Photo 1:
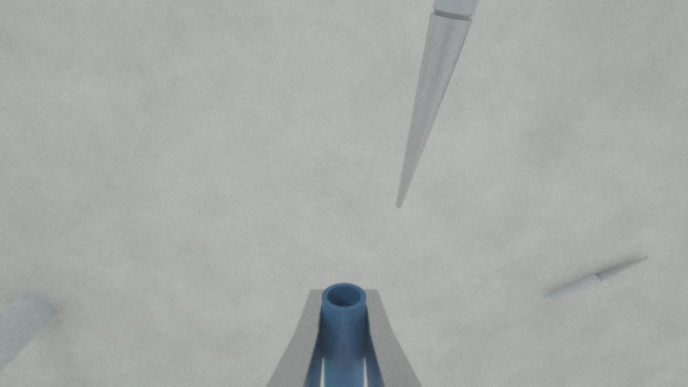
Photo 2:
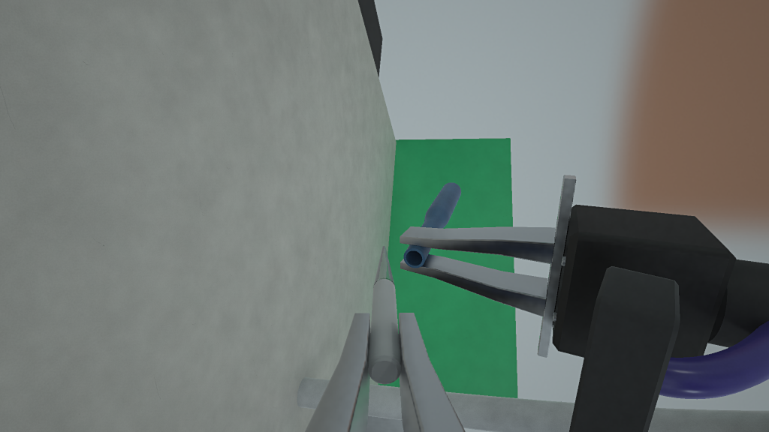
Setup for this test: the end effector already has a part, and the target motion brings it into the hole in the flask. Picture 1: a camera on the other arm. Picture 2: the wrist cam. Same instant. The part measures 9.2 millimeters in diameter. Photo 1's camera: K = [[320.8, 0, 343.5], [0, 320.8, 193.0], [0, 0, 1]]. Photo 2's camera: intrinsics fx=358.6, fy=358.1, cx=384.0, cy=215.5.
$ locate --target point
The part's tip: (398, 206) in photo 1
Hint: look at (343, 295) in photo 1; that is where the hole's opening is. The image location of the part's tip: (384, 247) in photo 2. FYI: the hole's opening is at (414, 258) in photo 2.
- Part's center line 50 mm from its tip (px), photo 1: (445, 39)
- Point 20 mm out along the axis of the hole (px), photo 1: (343, 238)
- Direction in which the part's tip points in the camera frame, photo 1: [-0.11, 0.79, 0.60]
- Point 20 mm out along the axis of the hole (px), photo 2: (405, 272)
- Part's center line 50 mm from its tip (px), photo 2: (384, 283)
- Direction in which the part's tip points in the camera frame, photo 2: [0.00, -0.23, 0.97]
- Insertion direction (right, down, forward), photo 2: [0.32, -0.33, 0.89]
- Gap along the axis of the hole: 25.7 mm
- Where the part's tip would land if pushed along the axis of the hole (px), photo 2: (396, 231)
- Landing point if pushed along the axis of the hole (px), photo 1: (394, 275)

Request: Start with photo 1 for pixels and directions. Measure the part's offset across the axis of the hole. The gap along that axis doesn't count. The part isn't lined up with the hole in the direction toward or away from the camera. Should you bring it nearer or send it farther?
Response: Nearer

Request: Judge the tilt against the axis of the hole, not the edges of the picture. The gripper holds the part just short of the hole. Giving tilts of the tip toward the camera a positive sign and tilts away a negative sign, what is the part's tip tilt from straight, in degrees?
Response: -18°

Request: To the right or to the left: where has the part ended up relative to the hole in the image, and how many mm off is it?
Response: To the right, 16.4 mm

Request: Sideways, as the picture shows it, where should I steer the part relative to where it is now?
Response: Further left

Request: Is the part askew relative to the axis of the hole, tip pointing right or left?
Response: Left

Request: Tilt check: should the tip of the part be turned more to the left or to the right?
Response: right

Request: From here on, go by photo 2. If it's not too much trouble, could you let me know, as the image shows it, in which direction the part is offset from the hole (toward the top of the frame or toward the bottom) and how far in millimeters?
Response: Toward the top of the frame, 17.3 mm

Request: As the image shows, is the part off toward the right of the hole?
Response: No

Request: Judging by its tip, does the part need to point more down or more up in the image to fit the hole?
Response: up

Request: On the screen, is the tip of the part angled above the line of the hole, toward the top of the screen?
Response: No
